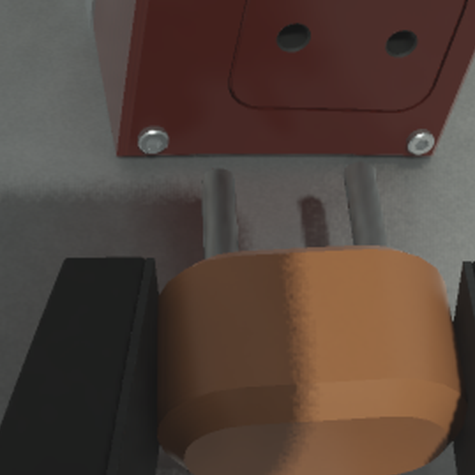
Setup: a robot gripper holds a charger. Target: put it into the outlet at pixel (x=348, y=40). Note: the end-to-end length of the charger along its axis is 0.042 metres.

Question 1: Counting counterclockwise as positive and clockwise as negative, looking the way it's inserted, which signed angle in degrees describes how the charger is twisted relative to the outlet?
12°

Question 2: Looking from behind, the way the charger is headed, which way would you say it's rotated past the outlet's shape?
Counterclockwise.

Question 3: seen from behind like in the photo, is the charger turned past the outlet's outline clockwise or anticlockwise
anticlockwise

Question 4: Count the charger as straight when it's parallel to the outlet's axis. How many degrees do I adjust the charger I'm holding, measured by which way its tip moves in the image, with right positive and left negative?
-10°

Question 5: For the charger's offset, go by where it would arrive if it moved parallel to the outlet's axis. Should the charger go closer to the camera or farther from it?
Farther

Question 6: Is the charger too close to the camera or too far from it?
Too close

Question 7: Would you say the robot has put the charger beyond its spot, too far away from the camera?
No

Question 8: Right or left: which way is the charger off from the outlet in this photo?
It's off to the left.

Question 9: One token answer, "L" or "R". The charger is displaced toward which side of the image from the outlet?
L

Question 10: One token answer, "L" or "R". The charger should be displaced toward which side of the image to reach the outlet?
R
